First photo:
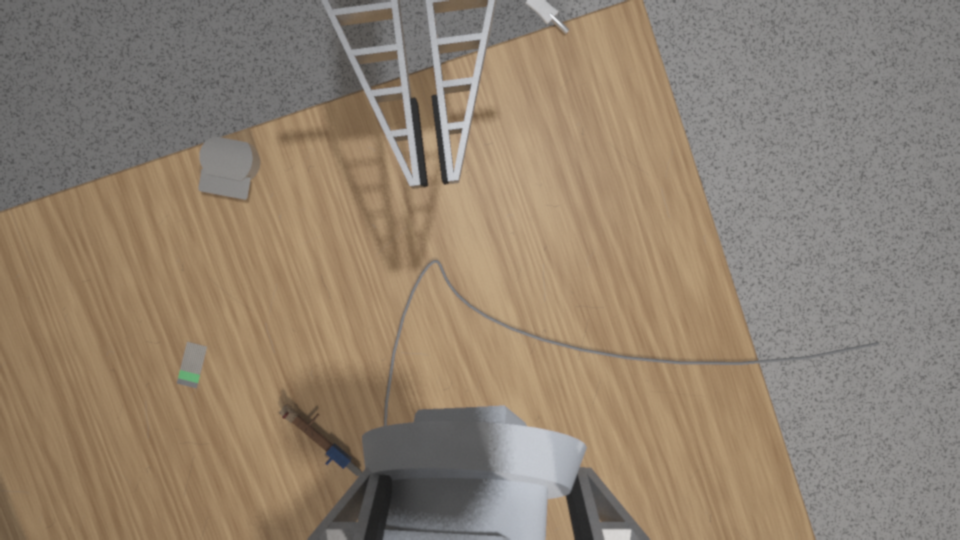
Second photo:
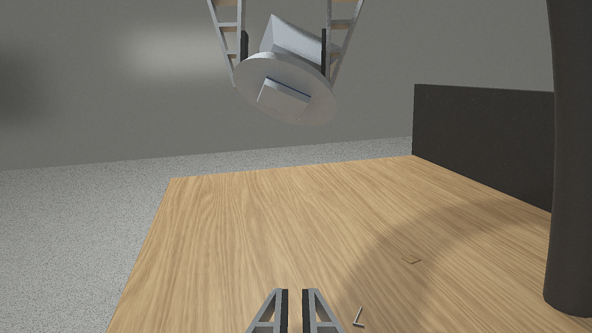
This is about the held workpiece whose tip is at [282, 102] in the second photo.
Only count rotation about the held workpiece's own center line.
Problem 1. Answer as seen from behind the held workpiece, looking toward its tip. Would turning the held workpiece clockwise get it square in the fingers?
yes
